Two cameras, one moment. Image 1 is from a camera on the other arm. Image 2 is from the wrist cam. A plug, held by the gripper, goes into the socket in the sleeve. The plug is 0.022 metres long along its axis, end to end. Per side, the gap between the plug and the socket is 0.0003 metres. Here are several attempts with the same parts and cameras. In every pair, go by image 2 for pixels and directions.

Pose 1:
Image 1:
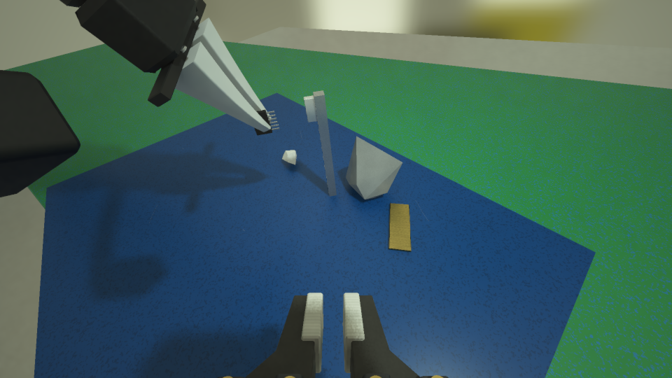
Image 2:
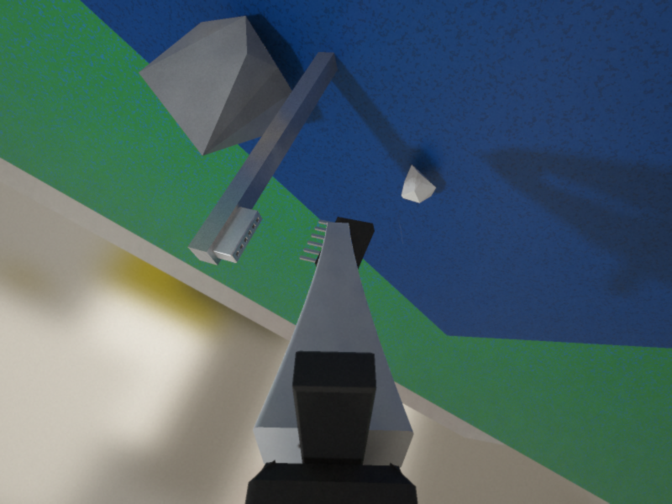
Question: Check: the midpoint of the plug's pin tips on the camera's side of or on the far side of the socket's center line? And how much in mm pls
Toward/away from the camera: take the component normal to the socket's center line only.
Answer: Camera's side, 1.7 mm
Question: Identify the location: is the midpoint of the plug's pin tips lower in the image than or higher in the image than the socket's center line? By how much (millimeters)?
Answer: Higher, 4.9 mm
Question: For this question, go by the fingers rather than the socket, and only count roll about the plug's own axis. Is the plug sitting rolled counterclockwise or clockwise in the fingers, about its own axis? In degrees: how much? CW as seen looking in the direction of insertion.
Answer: Counterclockwise, 15°
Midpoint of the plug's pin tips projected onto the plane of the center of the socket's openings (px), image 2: [248, 224]

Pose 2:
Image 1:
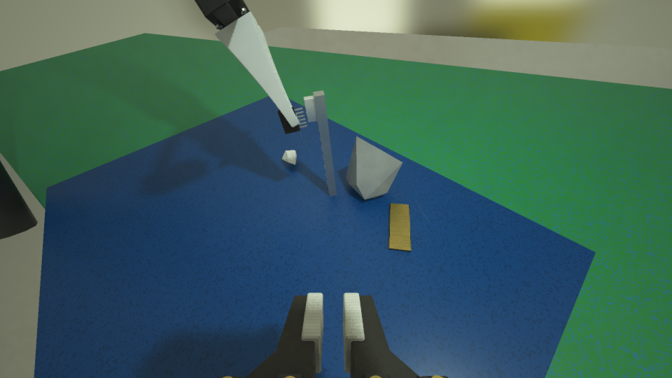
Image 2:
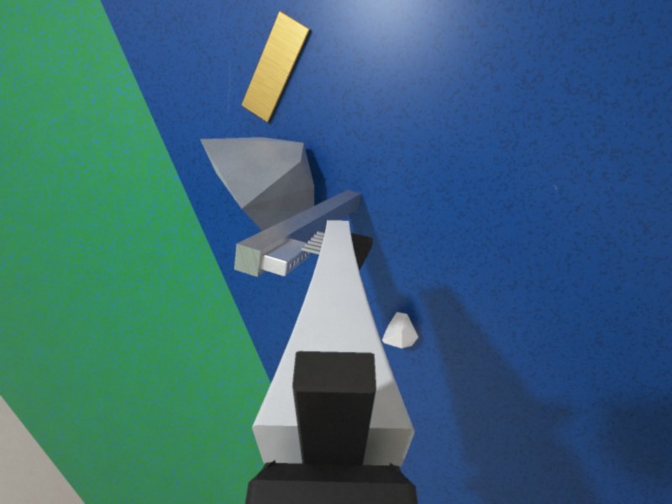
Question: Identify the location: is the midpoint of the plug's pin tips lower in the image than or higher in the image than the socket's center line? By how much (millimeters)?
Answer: Higher, 8.2 mm
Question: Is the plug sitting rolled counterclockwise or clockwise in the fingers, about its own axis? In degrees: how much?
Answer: Clockwise, 21°
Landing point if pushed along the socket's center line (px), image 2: [305, 238]

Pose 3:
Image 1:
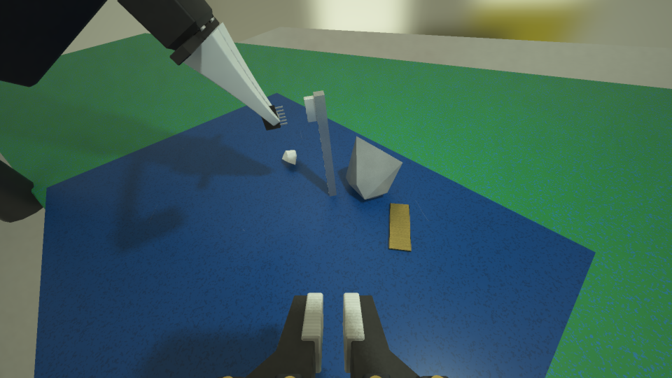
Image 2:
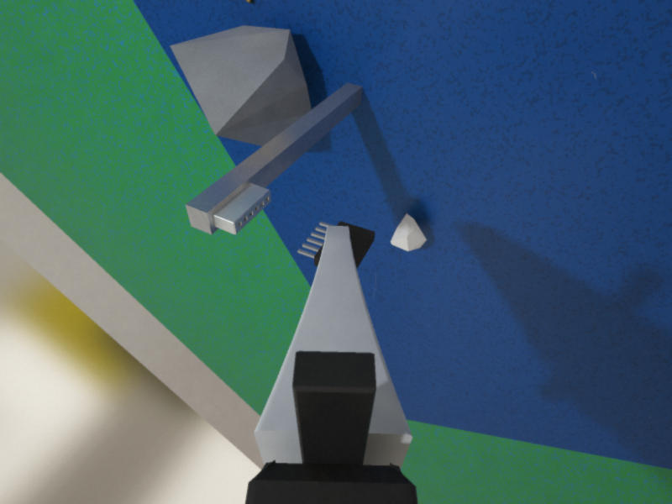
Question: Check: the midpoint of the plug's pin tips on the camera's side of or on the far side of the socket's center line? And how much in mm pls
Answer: Far side, 8.8 mm
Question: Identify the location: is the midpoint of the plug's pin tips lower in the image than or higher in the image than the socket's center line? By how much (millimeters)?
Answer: Lower, 1.2 mm
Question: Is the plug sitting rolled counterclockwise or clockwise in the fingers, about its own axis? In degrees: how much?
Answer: 0°
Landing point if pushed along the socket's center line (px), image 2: [263, 218]

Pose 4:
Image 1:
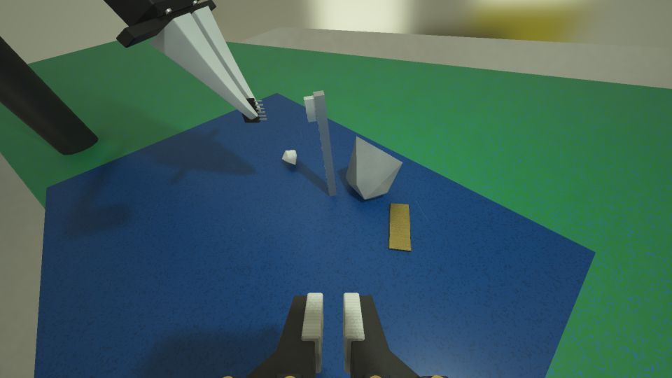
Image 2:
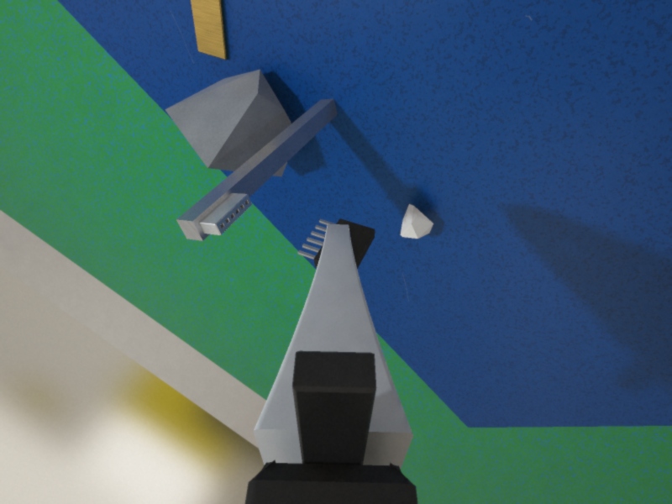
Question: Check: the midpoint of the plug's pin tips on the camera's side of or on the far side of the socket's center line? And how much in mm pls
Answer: Camera's side, 0.6 mm
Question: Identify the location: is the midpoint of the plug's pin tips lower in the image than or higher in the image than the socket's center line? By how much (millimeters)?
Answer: Lower, 5.9 mm
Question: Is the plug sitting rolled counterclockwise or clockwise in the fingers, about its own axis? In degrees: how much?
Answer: Counterclockwise, 6°
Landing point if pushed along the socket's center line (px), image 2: [233, 227]
